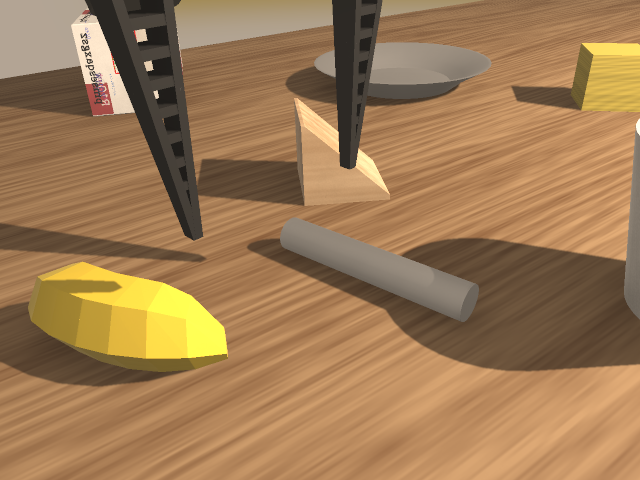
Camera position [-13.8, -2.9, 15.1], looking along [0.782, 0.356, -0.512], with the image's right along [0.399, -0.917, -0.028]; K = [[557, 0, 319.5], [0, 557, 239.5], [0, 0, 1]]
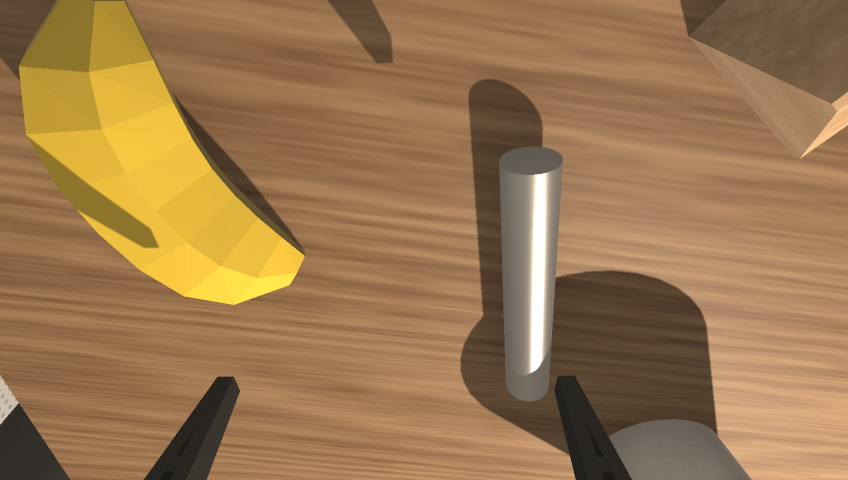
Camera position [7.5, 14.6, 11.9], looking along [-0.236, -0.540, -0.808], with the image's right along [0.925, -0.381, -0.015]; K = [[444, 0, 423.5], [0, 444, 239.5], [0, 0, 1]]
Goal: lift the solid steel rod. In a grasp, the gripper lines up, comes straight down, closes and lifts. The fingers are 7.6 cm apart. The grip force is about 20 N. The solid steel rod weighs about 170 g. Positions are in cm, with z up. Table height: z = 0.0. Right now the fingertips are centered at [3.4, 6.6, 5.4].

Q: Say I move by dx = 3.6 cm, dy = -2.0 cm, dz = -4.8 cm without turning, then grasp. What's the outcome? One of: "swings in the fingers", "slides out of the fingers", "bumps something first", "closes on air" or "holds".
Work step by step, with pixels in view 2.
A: Open fingertips: [415, 271] and [645, 269]
Their height above the table: 0.6 cm
Way in: clear.
The fingers overlap it by 1.1 cm from their tips.
Width at the pads: 1.6 cm
Once gripped, the pads press on it about 5° from head-on.
Weight: about 170 g
Center of mass: [528, 292], 0.7 cm horizontally from the middle of where it's gripped
The pads can hold that.
Answer: holds

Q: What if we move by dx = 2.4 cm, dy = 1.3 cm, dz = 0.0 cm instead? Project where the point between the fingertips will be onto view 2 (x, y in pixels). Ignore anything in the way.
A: [472, 323]

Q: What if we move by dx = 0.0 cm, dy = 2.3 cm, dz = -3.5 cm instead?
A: [368, 226]
